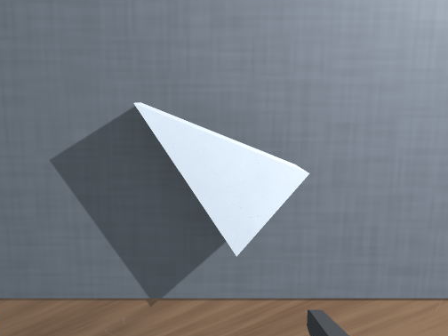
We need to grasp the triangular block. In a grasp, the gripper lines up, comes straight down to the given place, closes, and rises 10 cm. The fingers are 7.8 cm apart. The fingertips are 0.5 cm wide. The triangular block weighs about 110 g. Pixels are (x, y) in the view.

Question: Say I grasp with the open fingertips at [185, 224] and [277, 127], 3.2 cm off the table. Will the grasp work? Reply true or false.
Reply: true
